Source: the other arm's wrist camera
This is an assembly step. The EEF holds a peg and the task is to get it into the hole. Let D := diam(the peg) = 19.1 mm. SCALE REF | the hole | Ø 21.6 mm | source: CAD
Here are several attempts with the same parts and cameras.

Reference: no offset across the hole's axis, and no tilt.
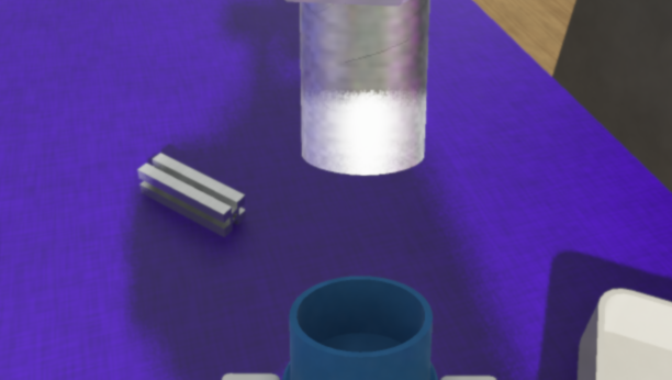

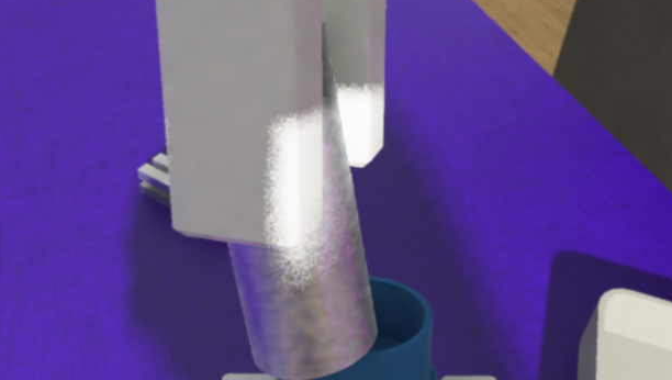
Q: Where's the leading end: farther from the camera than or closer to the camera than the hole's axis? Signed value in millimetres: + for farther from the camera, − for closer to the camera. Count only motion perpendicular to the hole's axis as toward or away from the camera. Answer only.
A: -9.9
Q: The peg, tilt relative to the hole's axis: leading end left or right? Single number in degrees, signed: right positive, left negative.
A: +9.4
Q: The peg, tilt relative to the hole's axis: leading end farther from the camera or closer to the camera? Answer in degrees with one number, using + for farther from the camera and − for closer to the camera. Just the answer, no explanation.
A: -2.4
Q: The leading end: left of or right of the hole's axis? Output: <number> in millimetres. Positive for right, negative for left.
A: -7.3
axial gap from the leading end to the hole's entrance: 1.8 mm

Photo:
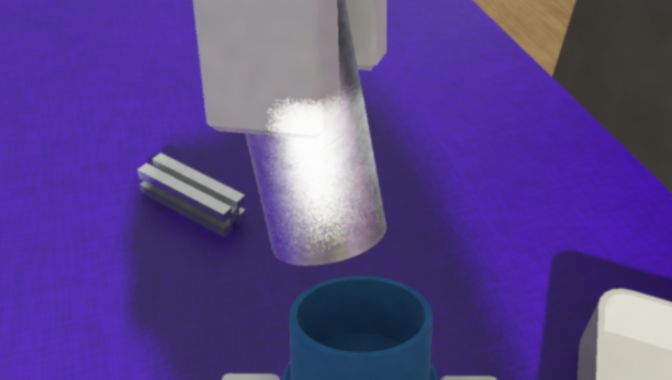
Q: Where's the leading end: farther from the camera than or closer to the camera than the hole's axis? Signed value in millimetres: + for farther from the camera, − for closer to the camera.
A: +1.8
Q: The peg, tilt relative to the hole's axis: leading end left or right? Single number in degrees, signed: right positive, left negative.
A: +10.6
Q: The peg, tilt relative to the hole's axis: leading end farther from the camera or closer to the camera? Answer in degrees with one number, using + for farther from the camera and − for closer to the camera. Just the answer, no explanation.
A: -1.1
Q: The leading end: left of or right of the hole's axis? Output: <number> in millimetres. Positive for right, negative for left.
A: -5.3
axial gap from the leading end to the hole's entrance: 13.2 mm

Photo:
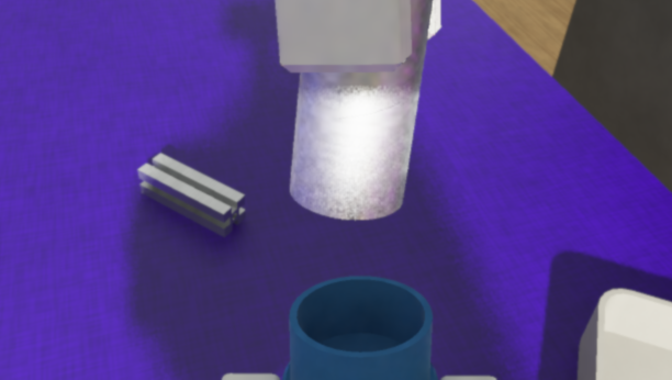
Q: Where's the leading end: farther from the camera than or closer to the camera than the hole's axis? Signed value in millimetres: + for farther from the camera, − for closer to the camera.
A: +5.4
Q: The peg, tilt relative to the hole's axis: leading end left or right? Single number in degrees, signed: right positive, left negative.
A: -6.1
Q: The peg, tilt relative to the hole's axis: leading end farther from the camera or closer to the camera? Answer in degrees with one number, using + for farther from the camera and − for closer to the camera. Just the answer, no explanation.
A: +3.0
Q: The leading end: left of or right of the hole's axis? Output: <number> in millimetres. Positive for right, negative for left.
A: -2.6
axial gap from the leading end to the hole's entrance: 19.5 mm

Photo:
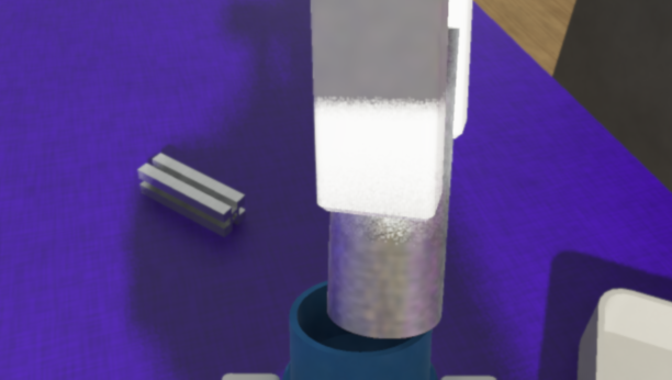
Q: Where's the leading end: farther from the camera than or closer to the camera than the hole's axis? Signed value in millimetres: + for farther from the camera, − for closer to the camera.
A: -0.8
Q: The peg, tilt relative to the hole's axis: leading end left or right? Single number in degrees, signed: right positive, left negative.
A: -1.5
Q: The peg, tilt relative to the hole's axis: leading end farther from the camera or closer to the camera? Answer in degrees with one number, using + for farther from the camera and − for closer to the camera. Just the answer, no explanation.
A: -5.9
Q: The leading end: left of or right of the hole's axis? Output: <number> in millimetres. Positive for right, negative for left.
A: +3.9
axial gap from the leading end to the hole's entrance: 1.2 mm

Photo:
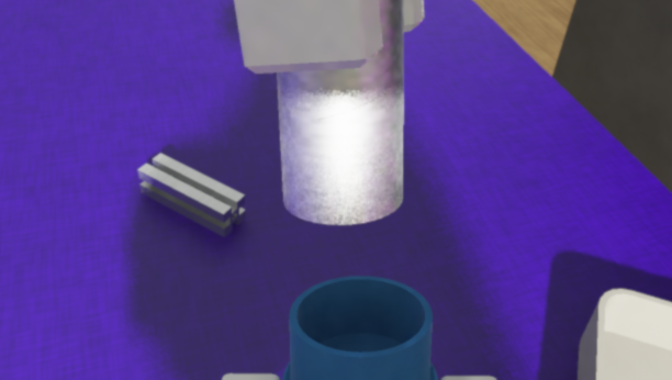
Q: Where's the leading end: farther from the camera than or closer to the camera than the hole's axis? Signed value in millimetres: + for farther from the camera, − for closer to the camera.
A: +0.8
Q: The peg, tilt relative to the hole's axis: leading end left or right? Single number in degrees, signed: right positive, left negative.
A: +1.4
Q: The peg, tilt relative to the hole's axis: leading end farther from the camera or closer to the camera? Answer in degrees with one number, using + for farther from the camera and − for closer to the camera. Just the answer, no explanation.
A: +1.5
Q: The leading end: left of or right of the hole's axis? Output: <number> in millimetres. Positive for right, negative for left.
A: -3.1
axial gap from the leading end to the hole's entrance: 20.5 mm

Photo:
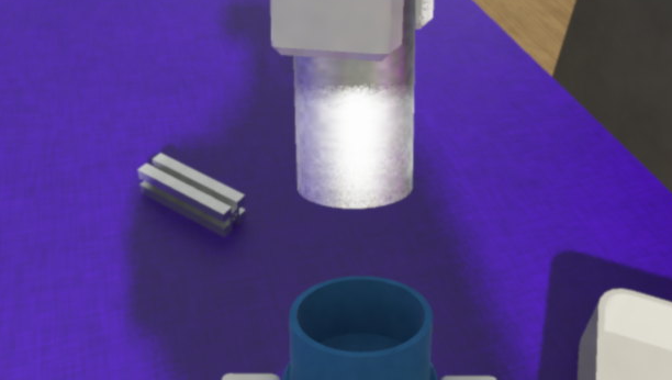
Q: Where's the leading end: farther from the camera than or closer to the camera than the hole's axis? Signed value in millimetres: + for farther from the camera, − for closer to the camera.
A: +4.8
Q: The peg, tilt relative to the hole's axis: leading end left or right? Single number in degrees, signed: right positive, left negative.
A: +0.7
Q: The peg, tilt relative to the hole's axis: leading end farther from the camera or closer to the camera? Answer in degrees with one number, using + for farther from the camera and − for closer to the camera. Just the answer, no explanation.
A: -1.0
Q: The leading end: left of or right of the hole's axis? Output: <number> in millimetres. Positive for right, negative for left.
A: -1.2
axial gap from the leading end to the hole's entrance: 21.0 mm

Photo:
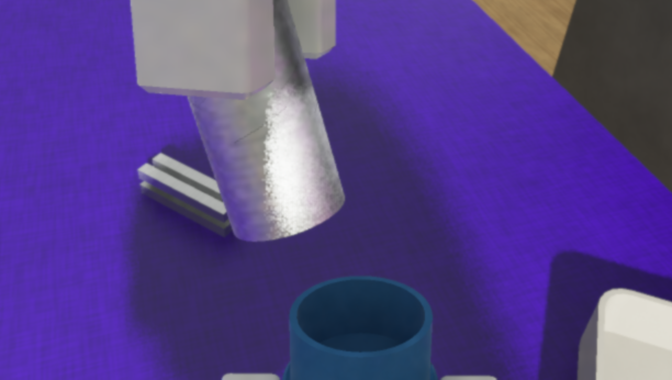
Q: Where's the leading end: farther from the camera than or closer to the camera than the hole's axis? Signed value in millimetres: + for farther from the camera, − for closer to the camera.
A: +4.2
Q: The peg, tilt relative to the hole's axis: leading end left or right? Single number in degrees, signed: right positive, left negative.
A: +15.4
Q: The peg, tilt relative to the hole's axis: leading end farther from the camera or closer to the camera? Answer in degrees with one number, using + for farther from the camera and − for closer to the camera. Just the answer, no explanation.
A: -2.6
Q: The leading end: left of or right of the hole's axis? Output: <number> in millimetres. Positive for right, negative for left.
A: -11.9
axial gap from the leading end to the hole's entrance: 16.5 mm
